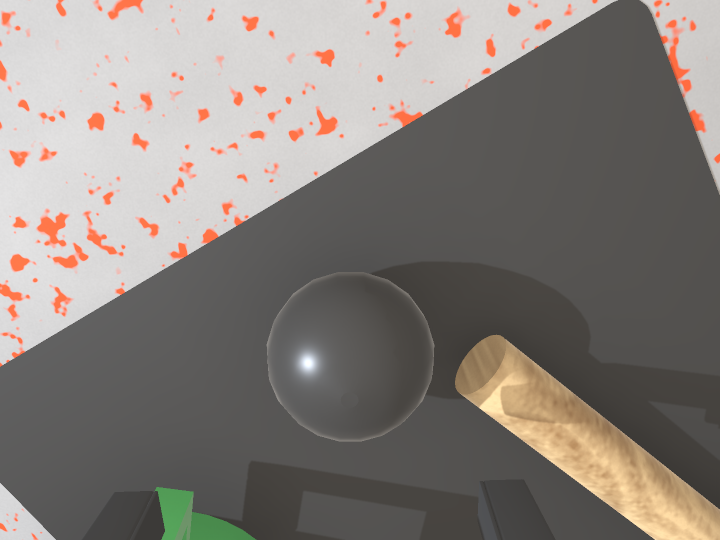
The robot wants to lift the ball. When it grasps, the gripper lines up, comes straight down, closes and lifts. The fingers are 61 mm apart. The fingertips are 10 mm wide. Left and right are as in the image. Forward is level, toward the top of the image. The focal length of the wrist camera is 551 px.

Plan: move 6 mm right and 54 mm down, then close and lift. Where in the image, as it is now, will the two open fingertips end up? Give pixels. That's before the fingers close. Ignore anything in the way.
[246, 371] and [459, 364]

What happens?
It's held firmly, and lifts cleanly.
